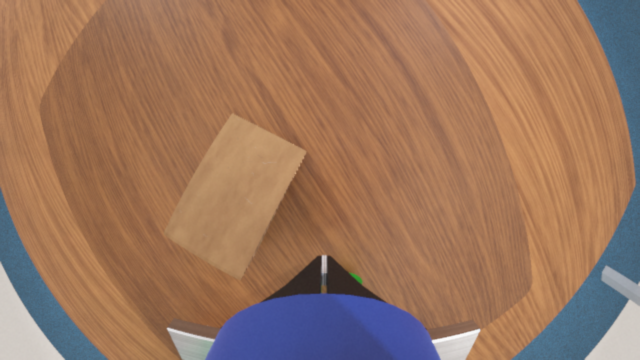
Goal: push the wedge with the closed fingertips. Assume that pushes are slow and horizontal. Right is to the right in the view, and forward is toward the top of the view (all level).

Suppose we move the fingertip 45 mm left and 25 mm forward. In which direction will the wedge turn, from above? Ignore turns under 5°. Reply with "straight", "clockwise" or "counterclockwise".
straight

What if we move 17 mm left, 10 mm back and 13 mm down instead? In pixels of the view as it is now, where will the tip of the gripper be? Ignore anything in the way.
(294, 264)

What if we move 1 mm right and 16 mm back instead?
(324, 287)
